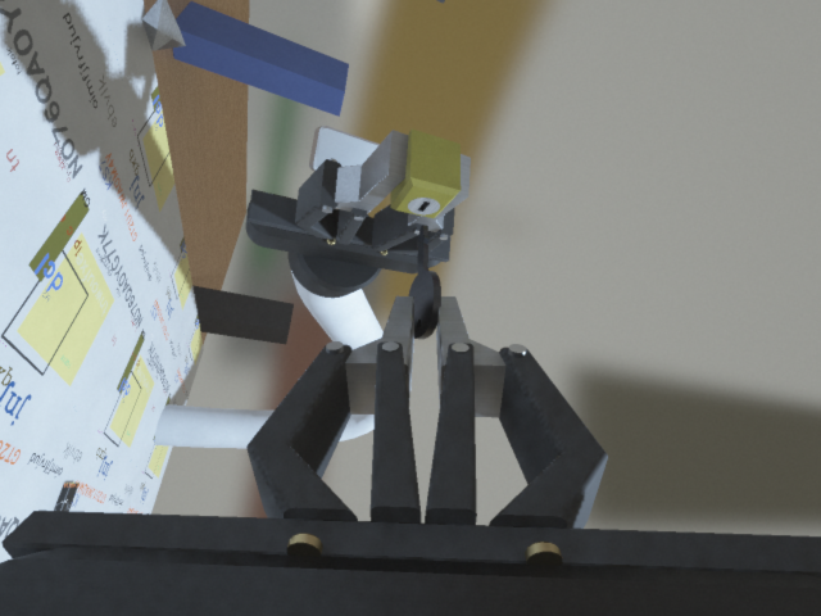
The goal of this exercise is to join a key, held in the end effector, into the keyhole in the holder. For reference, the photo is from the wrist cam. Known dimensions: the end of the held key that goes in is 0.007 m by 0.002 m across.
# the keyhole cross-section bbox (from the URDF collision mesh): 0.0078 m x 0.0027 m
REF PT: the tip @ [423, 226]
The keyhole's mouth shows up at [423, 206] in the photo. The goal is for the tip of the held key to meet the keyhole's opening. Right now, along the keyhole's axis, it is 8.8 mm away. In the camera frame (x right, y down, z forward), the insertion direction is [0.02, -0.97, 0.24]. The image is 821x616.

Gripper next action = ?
It's lined up and straight, so slide it straight in.
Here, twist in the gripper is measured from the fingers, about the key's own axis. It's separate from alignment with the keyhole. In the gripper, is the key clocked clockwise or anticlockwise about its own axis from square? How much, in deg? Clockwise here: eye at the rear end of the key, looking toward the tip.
Hard to tell from this view: somewhere between 30° clockwise and 3° anticlockwise. A closer look or another angle would help.
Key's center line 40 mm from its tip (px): [422, 323]
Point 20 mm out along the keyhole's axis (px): [423, 252]
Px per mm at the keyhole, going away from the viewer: 1.3
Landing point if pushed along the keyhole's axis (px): [424, 206]
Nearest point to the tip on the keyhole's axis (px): [423, 226]
